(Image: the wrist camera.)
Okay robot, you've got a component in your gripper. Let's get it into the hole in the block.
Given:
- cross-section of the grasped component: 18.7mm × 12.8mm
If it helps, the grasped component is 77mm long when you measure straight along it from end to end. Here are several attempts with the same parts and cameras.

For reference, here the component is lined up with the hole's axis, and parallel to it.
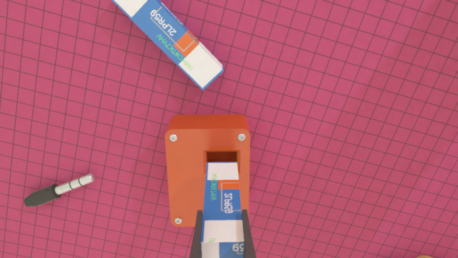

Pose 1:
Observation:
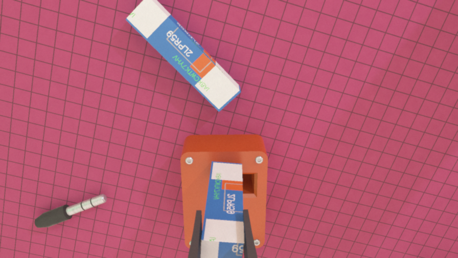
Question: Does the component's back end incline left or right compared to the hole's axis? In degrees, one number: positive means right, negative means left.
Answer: -2.2

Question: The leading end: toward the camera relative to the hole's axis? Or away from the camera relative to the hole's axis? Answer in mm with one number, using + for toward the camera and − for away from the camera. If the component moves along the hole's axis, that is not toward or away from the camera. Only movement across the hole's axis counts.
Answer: +10.8

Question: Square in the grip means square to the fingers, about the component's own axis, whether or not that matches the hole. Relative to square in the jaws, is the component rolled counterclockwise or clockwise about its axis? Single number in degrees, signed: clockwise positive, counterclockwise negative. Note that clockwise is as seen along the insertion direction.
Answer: +4.7

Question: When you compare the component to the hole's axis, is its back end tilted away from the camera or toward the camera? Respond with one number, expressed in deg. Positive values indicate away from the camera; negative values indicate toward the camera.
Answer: -0.6

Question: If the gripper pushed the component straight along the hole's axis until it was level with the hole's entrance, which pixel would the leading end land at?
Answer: [226, 171]

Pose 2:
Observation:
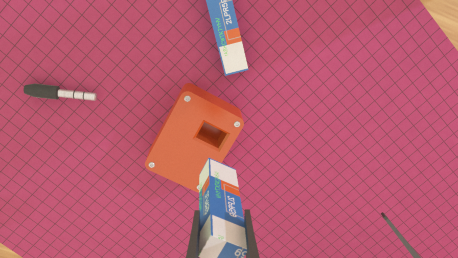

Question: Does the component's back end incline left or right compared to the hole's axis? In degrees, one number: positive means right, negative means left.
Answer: +0.3

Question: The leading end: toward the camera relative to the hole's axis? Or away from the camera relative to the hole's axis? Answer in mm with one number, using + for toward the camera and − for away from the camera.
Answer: +1.6

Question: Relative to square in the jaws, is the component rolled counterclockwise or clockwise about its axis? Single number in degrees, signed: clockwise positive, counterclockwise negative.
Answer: +27.3

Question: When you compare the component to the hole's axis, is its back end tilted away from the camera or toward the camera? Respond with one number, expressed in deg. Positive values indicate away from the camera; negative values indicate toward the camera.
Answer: +1.3

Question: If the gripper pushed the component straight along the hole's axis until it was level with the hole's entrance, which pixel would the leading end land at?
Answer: [215, 134]

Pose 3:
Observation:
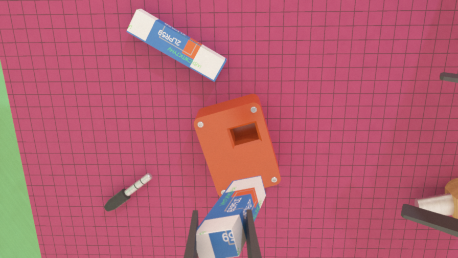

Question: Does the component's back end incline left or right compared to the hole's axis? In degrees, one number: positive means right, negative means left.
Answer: -11.8

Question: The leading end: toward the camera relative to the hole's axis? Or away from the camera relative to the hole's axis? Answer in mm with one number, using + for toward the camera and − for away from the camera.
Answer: -9.2

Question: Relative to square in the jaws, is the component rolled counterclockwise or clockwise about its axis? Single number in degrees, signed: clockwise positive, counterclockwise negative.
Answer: -15.1

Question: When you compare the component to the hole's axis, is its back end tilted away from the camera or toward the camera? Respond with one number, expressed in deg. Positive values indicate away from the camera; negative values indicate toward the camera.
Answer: -8.7

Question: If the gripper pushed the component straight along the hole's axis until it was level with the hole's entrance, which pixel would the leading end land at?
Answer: [248, 146]

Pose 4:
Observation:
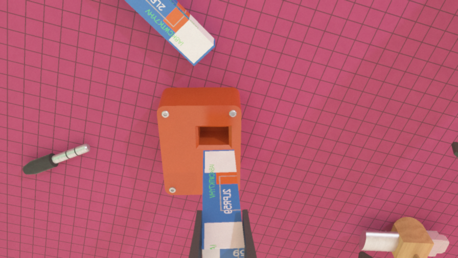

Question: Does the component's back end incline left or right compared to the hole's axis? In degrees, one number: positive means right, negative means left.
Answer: +1.6

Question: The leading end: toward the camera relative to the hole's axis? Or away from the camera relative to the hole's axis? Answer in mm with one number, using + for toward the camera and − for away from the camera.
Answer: -0.6

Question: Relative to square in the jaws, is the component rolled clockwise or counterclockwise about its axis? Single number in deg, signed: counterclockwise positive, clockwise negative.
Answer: 0.0

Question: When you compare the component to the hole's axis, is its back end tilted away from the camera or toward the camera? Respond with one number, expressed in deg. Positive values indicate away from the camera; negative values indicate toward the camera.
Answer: -0.4

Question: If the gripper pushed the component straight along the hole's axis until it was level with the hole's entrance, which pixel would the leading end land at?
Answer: [218, 138]

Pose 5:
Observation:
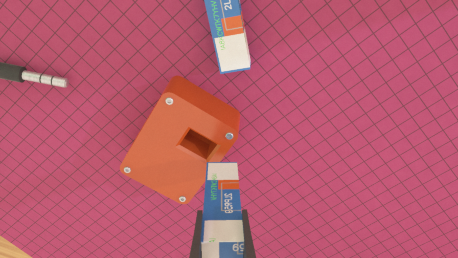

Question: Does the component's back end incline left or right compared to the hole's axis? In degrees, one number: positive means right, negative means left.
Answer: +3.8

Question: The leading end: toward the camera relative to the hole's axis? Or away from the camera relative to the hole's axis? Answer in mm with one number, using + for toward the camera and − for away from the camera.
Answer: -5.9

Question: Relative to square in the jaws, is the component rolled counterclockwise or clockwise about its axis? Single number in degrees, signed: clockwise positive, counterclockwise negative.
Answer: 0.0

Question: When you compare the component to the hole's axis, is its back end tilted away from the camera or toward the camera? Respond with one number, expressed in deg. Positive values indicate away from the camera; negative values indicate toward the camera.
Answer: -8.8

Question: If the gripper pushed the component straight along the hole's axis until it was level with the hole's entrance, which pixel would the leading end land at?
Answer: [223, 159]

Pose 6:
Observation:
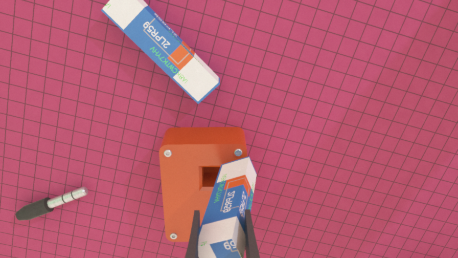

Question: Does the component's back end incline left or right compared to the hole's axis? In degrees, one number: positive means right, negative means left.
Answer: -9.4

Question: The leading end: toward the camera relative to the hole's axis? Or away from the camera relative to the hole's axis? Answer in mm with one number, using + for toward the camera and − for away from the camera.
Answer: +7.1

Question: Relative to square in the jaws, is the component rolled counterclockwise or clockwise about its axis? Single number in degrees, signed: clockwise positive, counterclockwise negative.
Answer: -22.3

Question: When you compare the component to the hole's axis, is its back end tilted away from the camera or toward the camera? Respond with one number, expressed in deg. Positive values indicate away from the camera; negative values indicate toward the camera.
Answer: +0.2

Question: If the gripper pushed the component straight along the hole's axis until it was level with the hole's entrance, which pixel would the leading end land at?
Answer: [238, 167]

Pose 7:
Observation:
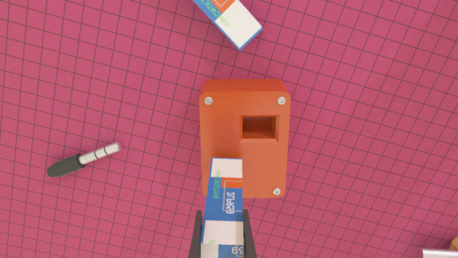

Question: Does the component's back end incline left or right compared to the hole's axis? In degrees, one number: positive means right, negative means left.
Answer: -1.7

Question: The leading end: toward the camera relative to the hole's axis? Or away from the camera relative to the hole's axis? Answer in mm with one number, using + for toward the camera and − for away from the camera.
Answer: -21.7

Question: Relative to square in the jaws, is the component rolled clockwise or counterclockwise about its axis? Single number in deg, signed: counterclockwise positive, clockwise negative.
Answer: -1.8

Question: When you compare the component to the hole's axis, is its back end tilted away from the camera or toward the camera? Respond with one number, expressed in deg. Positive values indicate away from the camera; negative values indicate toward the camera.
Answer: +1.7

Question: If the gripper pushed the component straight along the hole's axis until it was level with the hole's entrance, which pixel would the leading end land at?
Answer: [226, 163]
